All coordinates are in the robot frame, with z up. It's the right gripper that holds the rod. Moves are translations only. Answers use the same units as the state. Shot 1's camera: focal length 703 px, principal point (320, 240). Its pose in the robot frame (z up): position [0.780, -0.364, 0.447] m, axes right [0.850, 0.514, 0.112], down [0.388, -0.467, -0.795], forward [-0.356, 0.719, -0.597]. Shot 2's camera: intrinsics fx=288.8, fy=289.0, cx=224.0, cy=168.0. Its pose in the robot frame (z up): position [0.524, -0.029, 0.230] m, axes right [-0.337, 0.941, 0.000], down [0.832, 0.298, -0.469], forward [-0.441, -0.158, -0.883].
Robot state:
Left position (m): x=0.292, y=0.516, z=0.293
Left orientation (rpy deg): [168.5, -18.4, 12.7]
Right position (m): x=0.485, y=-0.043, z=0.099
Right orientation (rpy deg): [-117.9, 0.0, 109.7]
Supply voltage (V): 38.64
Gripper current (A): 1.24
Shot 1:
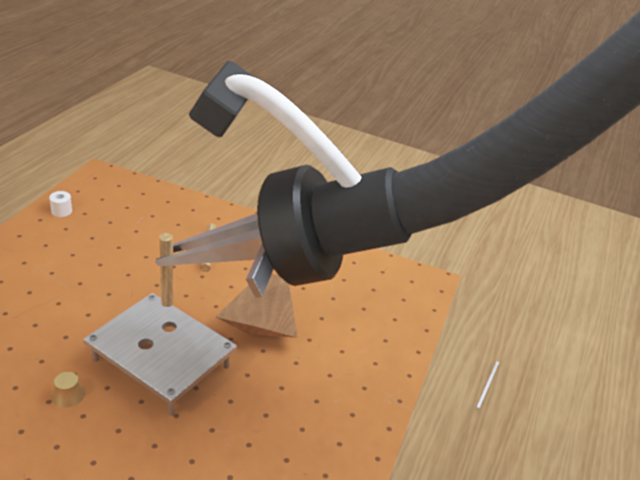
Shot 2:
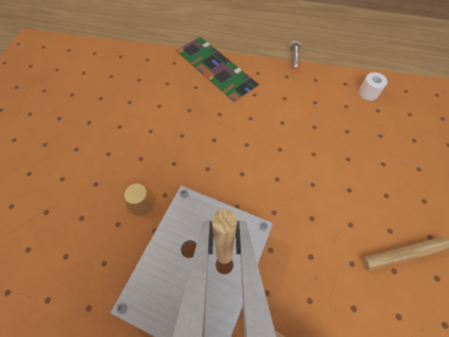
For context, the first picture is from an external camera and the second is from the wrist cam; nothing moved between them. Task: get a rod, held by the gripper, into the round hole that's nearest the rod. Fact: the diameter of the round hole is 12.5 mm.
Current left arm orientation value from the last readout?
[168.5, -18.4, 12.7]
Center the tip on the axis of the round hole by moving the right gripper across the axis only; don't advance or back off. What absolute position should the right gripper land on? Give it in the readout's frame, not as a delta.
x=0.486, y=-0.043, z=0.099
